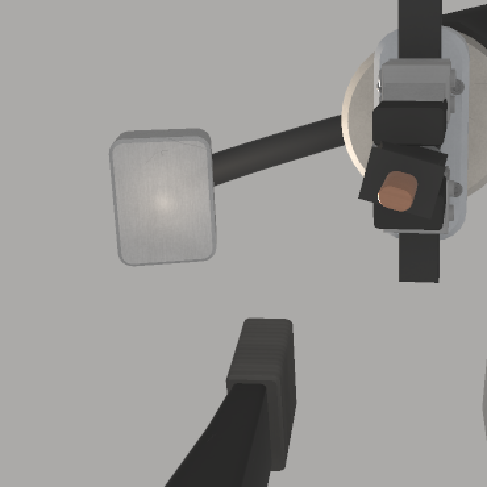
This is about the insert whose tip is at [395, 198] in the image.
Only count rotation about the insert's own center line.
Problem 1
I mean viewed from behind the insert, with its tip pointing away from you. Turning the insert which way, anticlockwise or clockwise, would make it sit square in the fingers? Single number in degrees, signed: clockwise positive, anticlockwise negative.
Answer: 15

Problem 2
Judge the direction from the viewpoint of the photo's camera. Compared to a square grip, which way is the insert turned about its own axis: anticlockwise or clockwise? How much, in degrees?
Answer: clockwise, 15°
